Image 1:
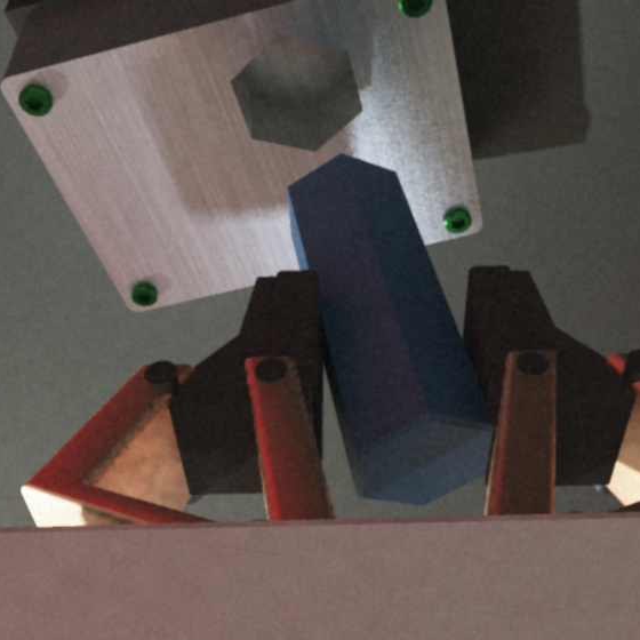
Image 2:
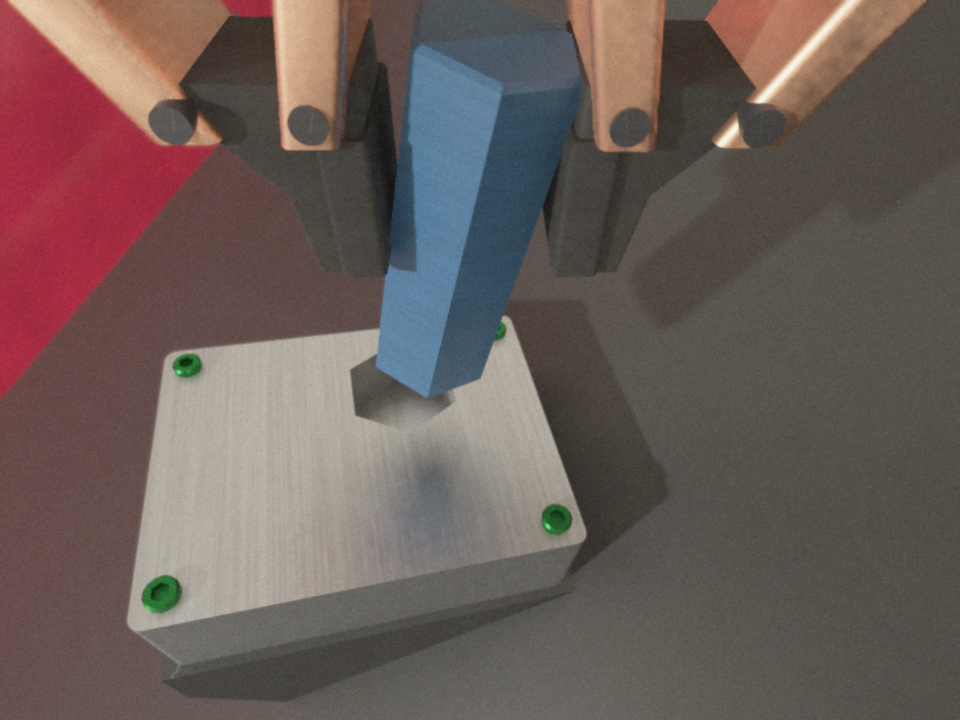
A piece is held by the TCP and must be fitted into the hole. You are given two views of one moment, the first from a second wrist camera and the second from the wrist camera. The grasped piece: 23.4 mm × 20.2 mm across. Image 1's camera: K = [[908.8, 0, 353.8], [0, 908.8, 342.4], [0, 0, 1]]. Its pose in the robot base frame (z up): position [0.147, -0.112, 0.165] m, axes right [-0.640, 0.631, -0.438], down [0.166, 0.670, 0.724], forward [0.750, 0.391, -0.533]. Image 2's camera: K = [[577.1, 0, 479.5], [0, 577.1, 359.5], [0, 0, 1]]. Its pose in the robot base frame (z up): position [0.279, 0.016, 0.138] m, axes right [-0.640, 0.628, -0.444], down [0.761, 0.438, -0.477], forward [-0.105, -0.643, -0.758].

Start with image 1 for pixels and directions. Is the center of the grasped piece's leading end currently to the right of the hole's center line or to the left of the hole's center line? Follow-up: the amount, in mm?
right, 6.3 mm
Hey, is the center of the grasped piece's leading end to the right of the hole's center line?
yes
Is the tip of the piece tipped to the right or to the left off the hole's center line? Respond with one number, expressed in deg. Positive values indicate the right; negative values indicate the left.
-7
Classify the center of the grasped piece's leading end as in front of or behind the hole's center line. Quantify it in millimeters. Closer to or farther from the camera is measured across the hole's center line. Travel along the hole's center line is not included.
behind, 9.1 mm
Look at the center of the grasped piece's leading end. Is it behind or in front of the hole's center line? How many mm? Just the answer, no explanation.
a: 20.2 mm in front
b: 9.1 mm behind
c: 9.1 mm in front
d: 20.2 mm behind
b
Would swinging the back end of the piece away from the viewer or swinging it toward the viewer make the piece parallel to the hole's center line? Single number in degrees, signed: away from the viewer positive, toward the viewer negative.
-3
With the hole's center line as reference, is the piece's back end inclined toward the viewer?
no
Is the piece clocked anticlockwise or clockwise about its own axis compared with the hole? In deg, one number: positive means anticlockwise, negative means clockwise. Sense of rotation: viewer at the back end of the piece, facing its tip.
-12
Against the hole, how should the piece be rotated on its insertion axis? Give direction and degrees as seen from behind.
Anticlockwise 12°
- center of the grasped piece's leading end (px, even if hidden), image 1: (341,201)
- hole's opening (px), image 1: (298,96)
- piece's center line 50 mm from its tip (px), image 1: (407,408)
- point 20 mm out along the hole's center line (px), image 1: (302,154)
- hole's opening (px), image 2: (402,385)
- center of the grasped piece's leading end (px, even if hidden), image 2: (429,351)
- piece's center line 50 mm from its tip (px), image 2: (481,121)
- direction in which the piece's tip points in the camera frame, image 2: [-0.20, 0.60, 0.78]
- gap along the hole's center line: 23.2 mm
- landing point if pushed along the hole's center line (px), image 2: (428,417)
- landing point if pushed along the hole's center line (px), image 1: (333,132)
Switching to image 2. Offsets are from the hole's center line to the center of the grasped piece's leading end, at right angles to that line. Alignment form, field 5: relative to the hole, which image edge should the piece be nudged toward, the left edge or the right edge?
Left edge
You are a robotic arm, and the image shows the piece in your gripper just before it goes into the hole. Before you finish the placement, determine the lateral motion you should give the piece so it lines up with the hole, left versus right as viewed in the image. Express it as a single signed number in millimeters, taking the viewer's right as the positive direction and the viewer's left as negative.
-6.1 mm
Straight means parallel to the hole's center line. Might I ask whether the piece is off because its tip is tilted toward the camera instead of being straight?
No
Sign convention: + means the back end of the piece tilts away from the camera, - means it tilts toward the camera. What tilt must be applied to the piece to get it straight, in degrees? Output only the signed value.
+3
